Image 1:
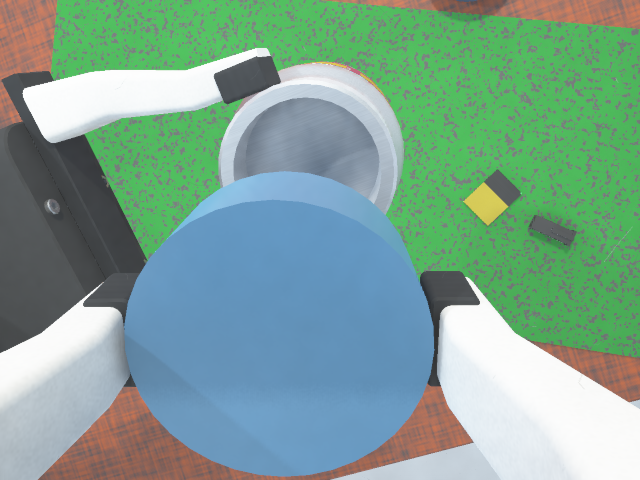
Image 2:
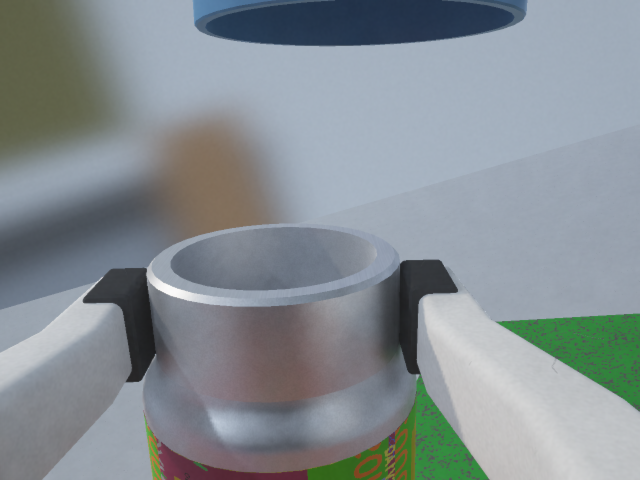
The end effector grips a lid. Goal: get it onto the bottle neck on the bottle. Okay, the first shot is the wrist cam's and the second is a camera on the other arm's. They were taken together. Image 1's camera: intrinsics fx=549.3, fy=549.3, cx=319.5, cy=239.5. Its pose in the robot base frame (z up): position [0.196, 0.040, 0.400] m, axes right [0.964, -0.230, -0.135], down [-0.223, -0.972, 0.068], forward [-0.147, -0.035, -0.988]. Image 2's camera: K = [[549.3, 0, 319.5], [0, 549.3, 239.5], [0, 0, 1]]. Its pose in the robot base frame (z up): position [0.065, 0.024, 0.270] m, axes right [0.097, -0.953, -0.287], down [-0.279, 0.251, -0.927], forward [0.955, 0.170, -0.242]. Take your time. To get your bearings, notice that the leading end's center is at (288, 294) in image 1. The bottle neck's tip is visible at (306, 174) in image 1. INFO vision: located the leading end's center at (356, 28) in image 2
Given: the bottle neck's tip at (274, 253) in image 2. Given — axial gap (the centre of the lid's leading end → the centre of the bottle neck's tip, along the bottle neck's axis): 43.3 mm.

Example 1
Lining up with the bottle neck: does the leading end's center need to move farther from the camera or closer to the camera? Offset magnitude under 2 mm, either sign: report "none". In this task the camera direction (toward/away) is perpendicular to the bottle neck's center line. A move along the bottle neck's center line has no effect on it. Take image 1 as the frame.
Closer
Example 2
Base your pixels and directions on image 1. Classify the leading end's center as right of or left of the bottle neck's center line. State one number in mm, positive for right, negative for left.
+6.1
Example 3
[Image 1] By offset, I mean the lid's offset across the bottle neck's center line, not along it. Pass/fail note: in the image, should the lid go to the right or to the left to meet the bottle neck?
To the left
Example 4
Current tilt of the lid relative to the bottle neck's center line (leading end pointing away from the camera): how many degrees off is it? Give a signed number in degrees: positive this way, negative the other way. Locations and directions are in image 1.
+1
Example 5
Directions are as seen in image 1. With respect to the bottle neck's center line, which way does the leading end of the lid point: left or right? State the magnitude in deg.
3° left
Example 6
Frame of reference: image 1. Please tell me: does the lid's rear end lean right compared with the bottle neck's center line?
Yes
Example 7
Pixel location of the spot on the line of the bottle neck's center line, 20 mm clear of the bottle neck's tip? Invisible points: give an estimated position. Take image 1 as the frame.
(299, 190)
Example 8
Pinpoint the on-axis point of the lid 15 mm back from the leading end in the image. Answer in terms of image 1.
(283, 325)
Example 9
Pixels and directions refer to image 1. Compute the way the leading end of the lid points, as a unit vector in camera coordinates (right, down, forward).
[0.02, -0.31, 0.95]
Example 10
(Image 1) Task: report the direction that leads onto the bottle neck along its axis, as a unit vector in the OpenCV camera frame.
[0.07, -0.32, 0.95]
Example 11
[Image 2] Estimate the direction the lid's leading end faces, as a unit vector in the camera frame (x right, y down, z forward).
[0.02, 0.97, 0.23]
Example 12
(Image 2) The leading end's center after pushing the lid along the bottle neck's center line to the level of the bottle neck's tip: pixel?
(359, 260)
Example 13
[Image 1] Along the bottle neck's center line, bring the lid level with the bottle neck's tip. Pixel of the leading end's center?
(306, 235)
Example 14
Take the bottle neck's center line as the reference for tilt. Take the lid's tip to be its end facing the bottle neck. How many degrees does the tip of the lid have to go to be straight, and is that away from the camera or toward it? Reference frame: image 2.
3°, away from the camera
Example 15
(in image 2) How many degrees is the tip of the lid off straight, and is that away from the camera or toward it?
3°, toward the camera
